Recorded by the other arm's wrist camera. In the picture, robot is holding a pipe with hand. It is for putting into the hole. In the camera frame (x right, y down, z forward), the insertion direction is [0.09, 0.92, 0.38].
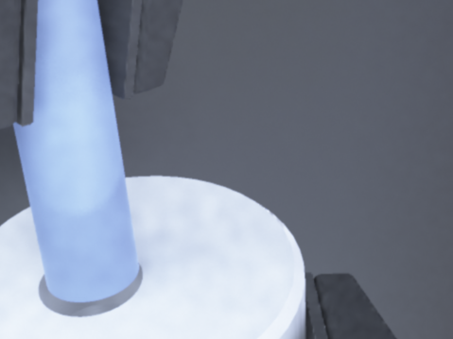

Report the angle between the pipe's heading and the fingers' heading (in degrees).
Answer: 13°
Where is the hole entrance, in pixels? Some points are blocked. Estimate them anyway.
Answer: [90, 280]
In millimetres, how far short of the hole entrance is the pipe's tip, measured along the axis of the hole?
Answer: 1.7 mm
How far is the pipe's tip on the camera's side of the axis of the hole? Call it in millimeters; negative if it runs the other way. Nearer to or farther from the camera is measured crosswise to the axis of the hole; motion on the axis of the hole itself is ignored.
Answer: 0.5
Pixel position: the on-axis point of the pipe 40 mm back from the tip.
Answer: [51, 44]
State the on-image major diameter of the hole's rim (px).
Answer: 106 px
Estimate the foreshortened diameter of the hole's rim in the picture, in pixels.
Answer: 65 px
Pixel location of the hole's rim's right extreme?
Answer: [142, 269]
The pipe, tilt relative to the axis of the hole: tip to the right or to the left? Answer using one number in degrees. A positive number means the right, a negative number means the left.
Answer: 1
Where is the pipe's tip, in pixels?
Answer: [93, 273]
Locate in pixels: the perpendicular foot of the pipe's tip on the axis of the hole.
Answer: [89, 272]
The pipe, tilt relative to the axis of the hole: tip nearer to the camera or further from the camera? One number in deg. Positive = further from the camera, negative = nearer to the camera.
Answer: -5
